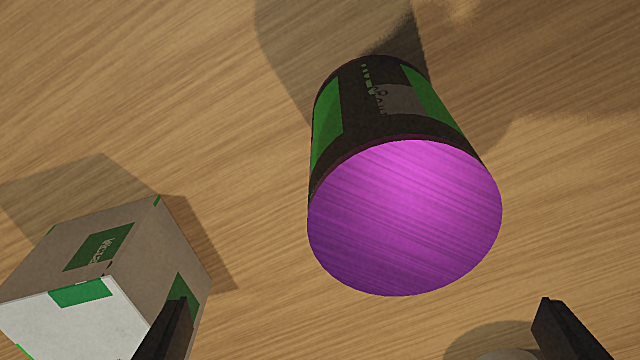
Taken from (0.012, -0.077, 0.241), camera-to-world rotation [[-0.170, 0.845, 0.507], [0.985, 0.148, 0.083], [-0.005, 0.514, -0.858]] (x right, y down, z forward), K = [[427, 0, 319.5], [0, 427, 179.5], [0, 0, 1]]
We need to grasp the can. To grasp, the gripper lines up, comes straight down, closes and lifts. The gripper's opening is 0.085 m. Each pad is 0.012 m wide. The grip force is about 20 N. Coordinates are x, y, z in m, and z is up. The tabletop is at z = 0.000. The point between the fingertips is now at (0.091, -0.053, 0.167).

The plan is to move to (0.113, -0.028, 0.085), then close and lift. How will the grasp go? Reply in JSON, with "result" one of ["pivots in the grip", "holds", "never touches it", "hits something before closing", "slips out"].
{"result": "holds"}

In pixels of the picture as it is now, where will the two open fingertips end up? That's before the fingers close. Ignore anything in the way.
(297, 207) and (489, 207)

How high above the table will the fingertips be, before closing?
0.085 m

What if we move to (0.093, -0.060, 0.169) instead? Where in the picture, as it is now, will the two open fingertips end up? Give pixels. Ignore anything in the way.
(161, 319) and (509, 320)

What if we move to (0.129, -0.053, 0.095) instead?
(233, 242) and (427, 242)

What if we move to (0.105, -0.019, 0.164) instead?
(319, 352) and (627, 353)

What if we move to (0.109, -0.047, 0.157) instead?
(219, 330) and (513, 330)

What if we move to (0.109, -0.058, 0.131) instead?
(202, 265) and (452, 265)

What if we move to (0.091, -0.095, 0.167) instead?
(16, 291) and (371, 291)

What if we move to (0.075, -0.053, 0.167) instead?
(192, 262) and (566, 263)
